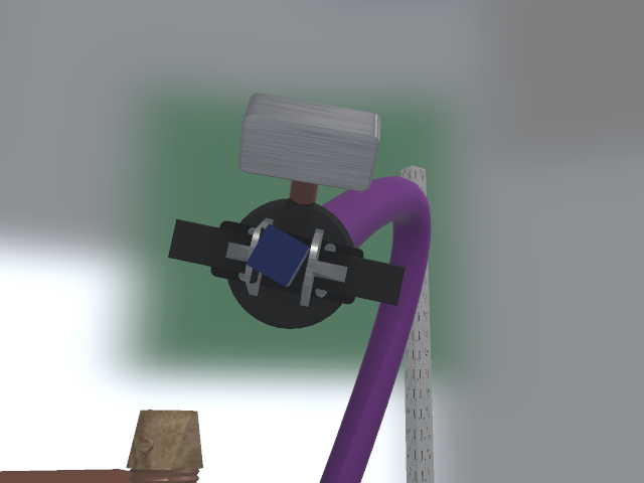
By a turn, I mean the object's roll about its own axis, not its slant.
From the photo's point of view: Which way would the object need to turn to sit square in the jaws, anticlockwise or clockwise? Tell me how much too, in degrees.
Anticlockwise, 18.0°

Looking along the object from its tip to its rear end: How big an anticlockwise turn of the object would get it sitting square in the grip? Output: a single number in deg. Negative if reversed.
18.0

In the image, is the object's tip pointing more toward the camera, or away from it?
Toward
